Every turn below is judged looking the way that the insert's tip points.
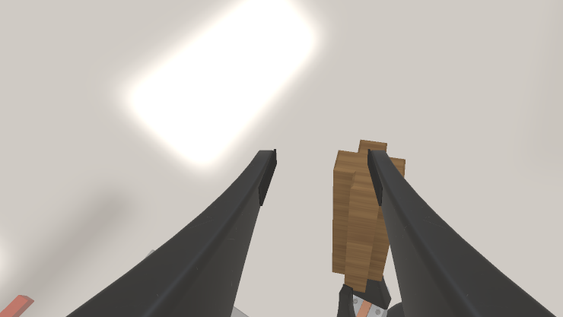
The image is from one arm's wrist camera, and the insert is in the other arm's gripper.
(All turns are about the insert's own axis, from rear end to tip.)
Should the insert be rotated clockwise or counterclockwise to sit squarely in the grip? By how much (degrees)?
16° counterclockwise

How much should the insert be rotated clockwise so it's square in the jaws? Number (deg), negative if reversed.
-16
